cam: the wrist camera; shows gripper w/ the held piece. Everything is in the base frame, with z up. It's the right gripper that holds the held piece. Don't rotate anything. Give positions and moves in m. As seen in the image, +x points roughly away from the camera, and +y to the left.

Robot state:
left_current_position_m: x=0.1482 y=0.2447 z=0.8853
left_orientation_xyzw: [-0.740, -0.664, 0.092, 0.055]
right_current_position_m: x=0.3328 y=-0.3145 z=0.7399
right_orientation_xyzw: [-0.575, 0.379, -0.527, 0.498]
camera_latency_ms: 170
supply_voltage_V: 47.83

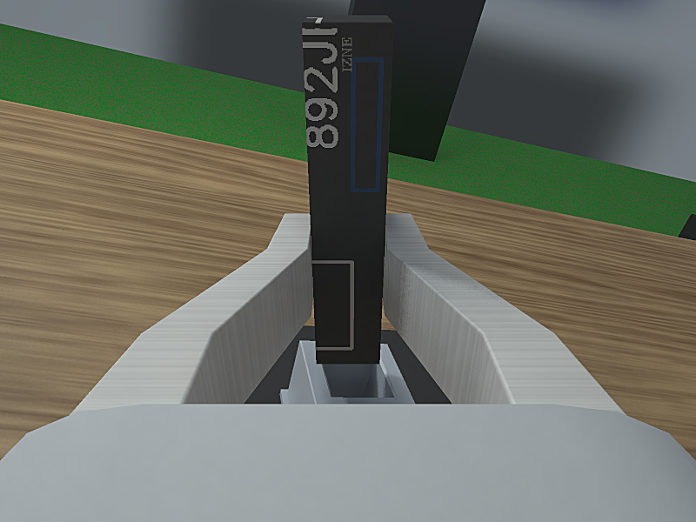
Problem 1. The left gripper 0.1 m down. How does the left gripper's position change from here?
x=0.0000 y=0.0000 z=-0.1000
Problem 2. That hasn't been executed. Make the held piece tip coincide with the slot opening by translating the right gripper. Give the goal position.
x=0.3322 y=-0.3194 z=0.7310
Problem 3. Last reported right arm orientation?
[-0.575, 0.379, -0.527, 0.498]
